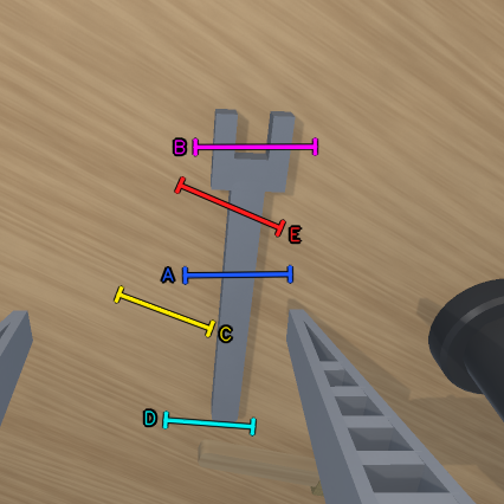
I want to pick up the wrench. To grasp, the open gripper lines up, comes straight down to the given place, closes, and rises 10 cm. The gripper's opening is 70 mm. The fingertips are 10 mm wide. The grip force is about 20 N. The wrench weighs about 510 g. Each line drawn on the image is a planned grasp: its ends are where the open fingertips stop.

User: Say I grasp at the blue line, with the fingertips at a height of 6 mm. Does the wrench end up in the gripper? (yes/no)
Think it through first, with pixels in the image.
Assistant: Open fingertips: (185, 275) and (290, 274)
Way in: clear.
The fingers overlap it by 6 mm from their tips.
Width at the pads: 20 mm
Once gripped, the pads press on it head-on.
Weight: about 510 g
Center of mass: (238, 274), 1 mm horizontally from the middle of where it's gripped
The pads can hold that.
Answer: yes
